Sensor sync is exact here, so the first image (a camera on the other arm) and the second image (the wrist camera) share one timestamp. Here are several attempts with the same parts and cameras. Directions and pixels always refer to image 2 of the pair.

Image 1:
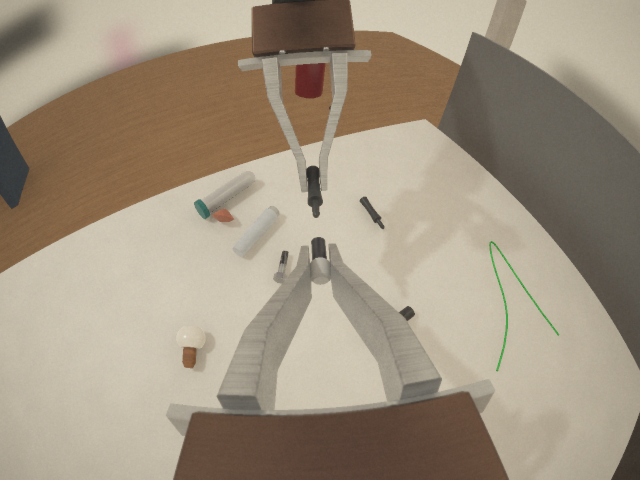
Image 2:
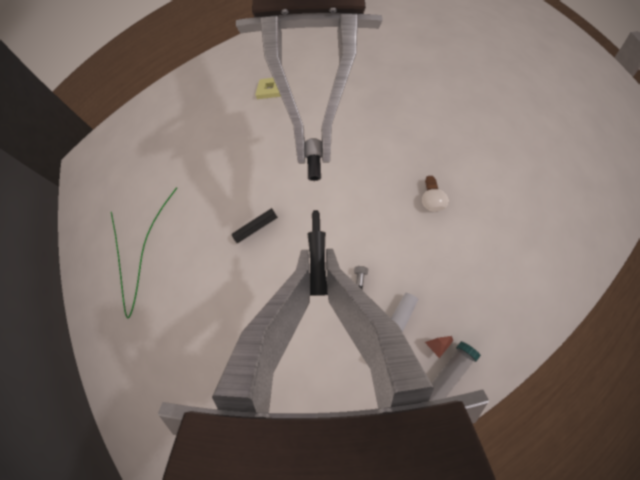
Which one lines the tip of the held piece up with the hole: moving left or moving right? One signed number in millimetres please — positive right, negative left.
0
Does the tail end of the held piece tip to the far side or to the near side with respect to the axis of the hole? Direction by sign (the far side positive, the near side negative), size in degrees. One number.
0
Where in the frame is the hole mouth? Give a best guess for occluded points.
[314, 178]
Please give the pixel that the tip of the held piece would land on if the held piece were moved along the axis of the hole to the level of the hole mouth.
[314, 178]

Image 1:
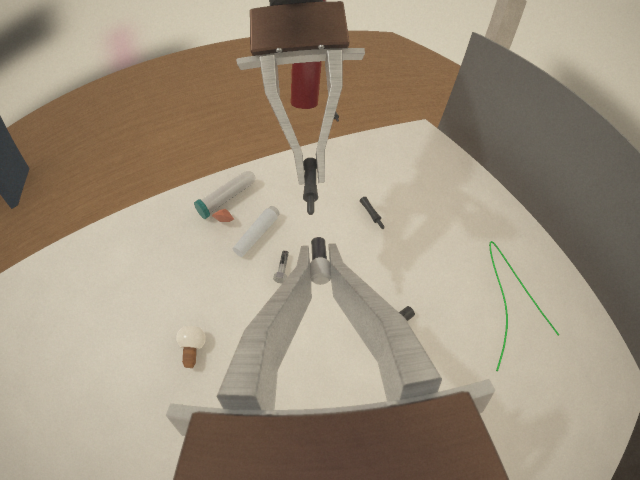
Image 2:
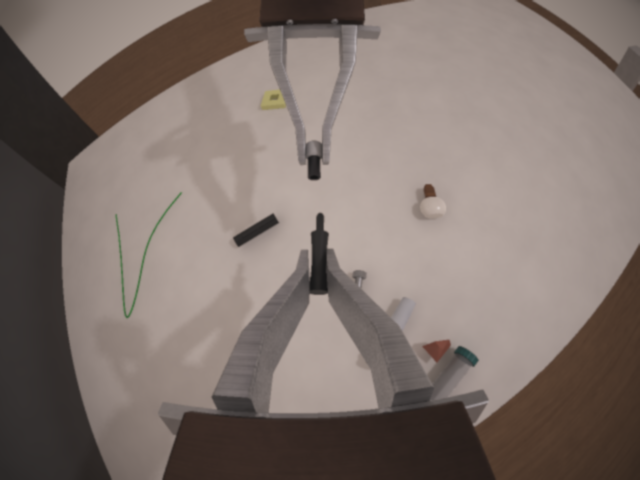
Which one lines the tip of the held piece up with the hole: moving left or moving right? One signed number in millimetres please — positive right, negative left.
-4
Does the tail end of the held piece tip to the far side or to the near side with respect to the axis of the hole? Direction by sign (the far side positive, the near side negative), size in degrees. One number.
-8
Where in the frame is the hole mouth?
[314, 177]
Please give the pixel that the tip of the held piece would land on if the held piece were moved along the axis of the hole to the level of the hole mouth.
[319, 178]

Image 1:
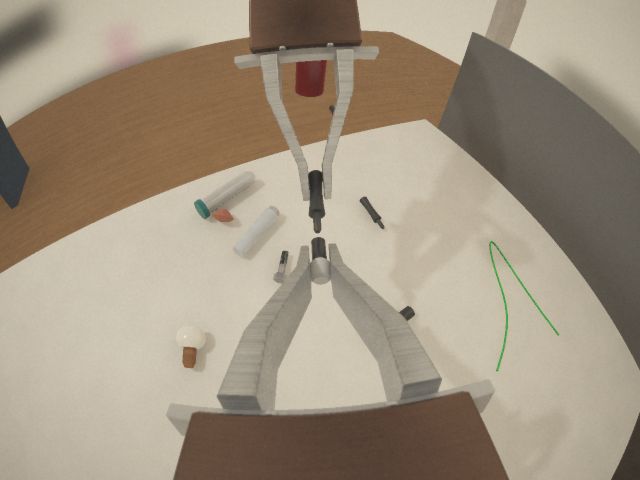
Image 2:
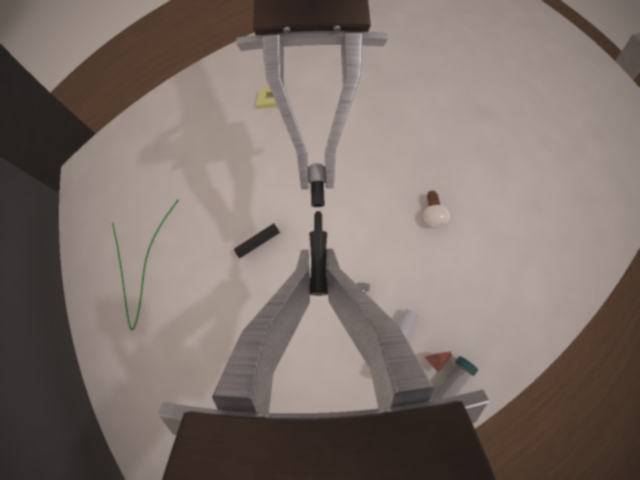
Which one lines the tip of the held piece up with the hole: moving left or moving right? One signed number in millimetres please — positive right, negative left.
0
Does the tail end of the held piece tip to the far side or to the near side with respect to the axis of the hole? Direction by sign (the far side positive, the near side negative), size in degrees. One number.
-6
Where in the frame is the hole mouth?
[318, 205]
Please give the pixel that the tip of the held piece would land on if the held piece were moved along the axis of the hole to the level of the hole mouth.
[317, 203]

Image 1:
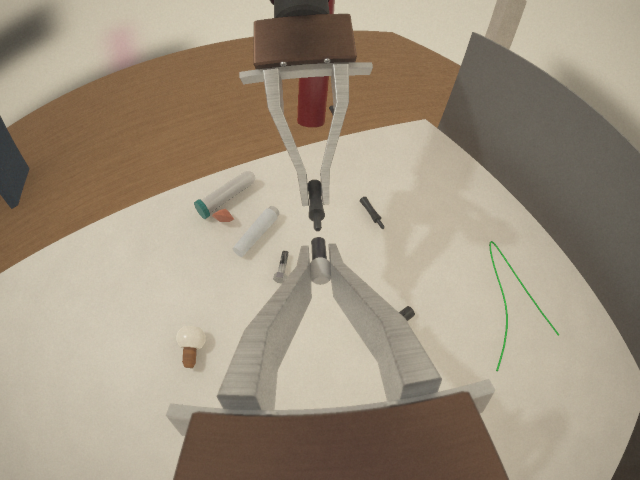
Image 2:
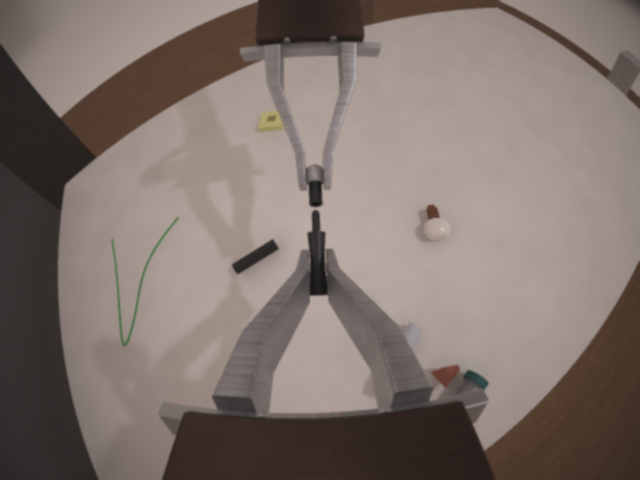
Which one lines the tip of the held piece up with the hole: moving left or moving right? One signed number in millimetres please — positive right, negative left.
0
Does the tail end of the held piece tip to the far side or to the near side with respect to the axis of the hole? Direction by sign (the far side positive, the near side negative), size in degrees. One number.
+7
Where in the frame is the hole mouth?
[315, 204]
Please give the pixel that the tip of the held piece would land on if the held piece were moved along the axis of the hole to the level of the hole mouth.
[315, 201]

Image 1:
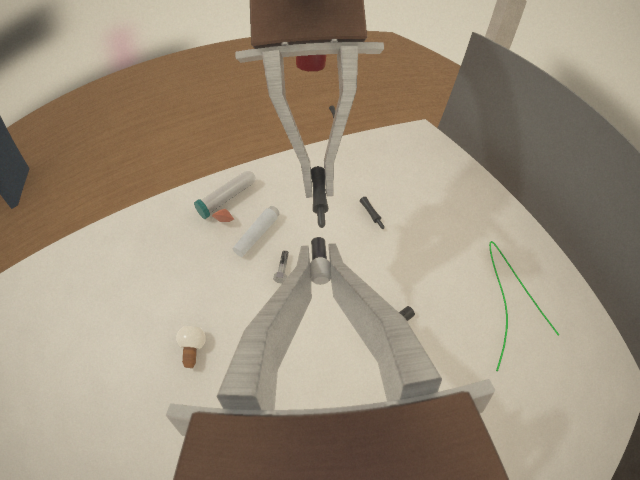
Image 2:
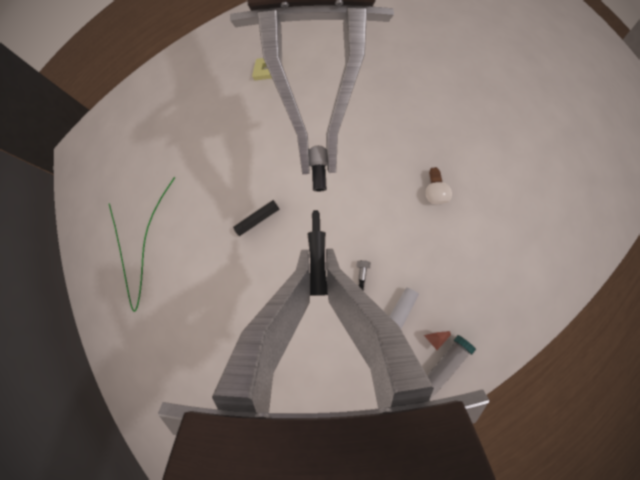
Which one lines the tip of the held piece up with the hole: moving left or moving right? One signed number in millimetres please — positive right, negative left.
+3
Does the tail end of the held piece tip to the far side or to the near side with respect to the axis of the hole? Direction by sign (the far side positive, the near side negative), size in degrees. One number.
-7
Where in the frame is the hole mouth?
[319, 189]
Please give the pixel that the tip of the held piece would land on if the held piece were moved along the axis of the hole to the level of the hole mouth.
[314, 190]
